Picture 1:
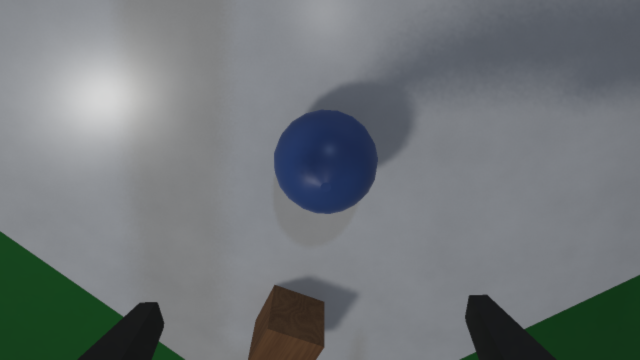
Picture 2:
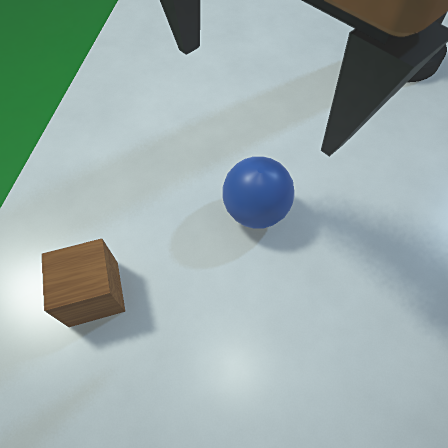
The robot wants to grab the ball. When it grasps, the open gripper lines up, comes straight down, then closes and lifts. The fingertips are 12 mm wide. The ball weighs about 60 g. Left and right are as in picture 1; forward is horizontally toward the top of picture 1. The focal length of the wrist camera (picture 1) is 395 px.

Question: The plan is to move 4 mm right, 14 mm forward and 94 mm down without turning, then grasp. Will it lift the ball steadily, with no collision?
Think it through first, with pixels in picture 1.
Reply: Open fingertips: (226, 161) and (422, 154)
Their height above the table: 35 mm
Way in: clear.
The fingers overlap it by 23 mm from their tips.
Width at the pads: 55 mm
Once gripped, the pads press on it about 10° from head-on.
Weight: about 60 g
Center of mass: (325, 162), 5 mm horizontally from the middle of where it's gripped
The pads can hold that.
Answer: Yes.

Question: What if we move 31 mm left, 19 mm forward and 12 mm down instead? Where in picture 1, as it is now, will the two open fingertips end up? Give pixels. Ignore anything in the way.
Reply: (75, 248) and (375, 240)

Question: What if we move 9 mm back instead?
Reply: (165, 330) and (461, 324)

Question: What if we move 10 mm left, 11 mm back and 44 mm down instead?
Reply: (178, 257) and (409, 251)

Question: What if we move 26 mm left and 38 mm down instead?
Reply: (132, 245) and (377, 239)
